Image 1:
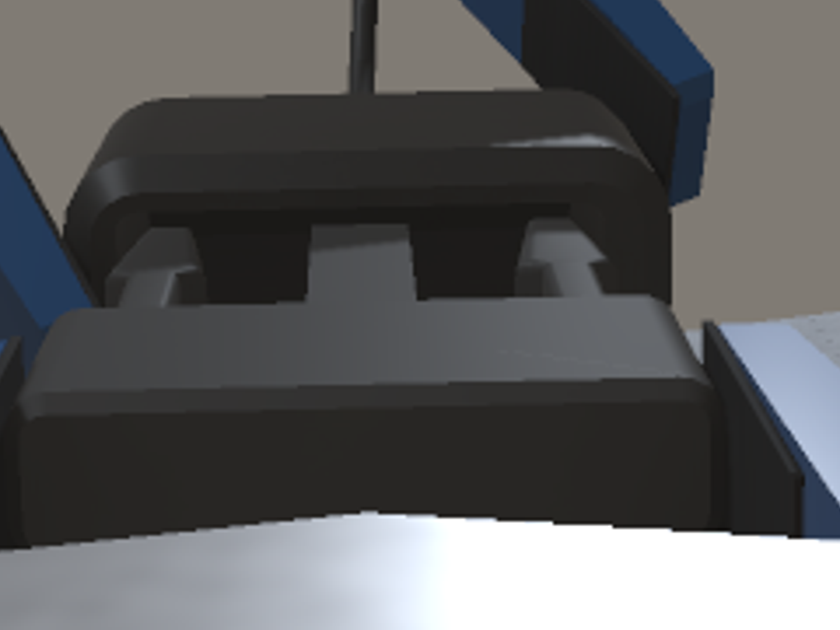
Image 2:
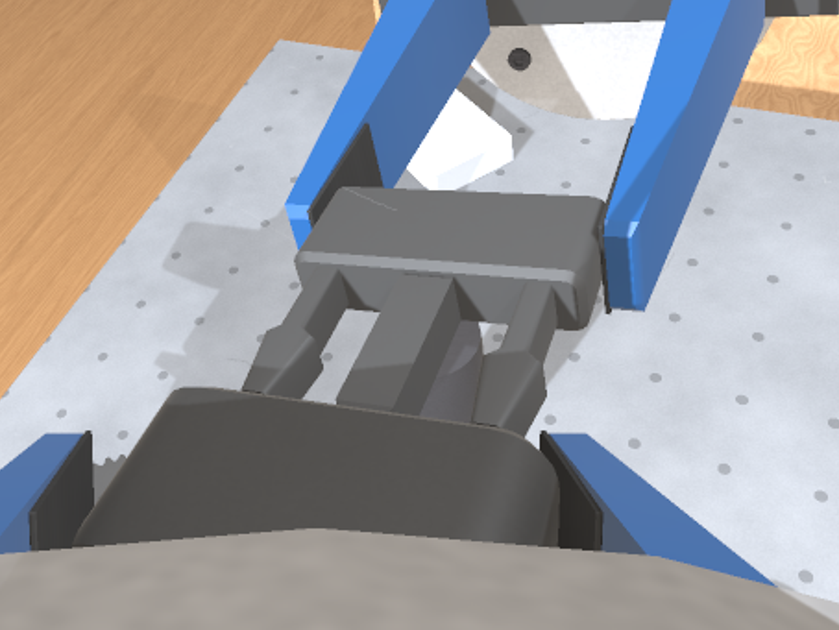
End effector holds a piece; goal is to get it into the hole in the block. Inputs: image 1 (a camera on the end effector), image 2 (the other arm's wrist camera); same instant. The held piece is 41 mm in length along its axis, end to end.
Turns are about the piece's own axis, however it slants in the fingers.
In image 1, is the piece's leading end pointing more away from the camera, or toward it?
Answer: away

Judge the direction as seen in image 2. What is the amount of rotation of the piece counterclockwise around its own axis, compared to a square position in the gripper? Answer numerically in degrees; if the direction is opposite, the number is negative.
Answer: 0
